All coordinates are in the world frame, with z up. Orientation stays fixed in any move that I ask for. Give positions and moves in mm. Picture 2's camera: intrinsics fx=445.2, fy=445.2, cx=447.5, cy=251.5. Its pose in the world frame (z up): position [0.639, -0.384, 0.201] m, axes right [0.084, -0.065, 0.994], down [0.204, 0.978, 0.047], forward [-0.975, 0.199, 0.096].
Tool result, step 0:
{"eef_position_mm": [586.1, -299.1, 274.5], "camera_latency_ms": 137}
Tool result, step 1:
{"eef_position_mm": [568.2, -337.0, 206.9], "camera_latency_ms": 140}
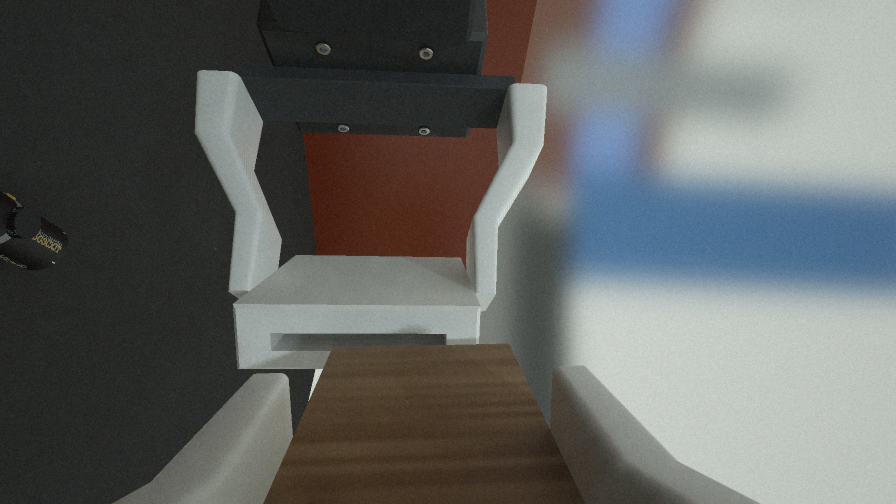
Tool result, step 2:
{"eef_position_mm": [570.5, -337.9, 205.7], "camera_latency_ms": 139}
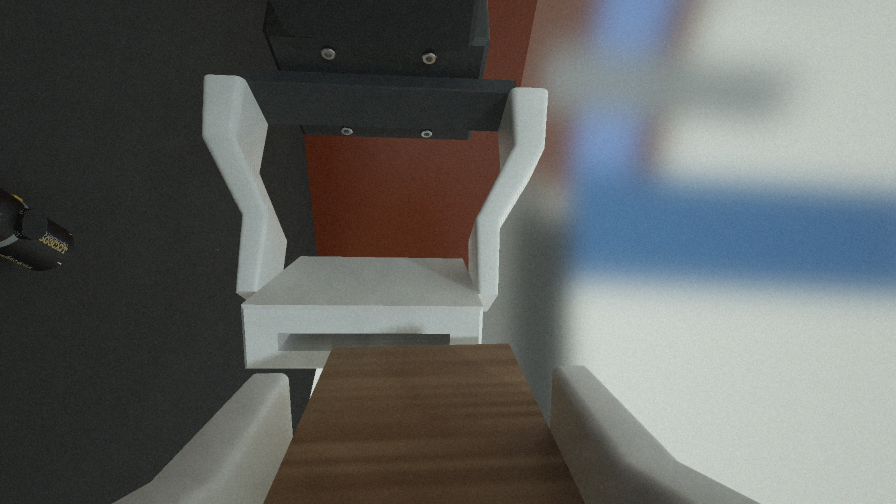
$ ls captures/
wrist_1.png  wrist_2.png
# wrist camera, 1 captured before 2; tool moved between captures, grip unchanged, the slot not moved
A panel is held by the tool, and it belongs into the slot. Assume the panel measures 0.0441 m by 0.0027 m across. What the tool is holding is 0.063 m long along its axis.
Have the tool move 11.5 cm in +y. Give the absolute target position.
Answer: [570.5, -222.9, 205.7]
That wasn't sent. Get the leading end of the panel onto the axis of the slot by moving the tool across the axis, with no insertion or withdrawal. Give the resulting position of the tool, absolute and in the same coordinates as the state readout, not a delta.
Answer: [570.2, -335.0, 190.4]
